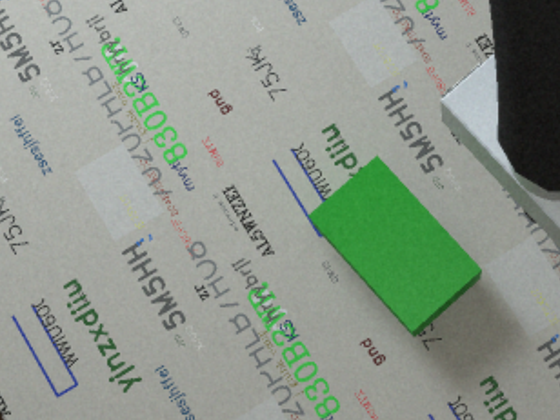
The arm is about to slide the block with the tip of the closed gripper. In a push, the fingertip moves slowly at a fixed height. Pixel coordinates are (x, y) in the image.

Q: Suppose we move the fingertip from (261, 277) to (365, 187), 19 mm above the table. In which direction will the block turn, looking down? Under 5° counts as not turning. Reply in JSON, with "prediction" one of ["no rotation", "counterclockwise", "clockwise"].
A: {"prediction": "clockwise"}
